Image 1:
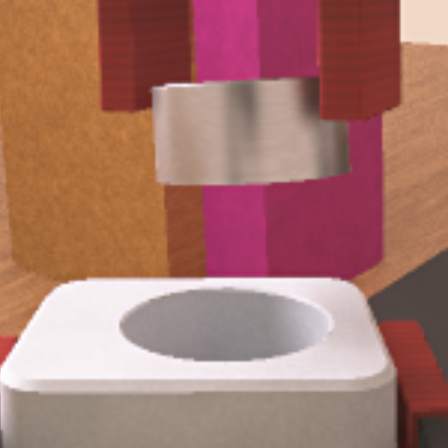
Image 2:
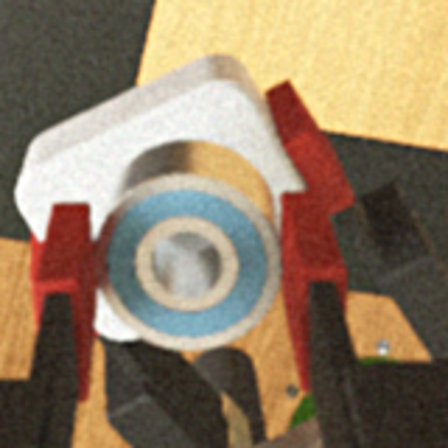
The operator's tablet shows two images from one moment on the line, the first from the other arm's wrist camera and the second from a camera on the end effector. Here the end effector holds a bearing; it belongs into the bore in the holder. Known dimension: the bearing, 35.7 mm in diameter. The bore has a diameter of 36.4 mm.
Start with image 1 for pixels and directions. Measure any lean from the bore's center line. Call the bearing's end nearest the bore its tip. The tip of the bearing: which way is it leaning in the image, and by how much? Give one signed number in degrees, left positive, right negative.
-2°
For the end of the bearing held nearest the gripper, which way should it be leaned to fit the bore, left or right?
right
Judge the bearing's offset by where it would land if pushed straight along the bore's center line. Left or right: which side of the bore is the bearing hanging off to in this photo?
right
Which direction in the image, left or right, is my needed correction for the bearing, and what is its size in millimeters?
Left, 5.5 mm
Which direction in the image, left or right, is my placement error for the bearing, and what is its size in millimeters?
Right, 5.5 mm
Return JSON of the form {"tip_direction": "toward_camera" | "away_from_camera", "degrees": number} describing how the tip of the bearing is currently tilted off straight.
{"tip_direction": "toward_camera", "degrees": 6}
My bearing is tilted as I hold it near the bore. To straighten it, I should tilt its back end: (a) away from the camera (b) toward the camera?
b
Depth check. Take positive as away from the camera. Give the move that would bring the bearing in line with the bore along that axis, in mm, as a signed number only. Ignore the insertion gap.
-10.6
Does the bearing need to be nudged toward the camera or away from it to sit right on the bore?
Toward it
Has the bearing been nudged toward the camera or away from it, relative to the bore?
Away from it
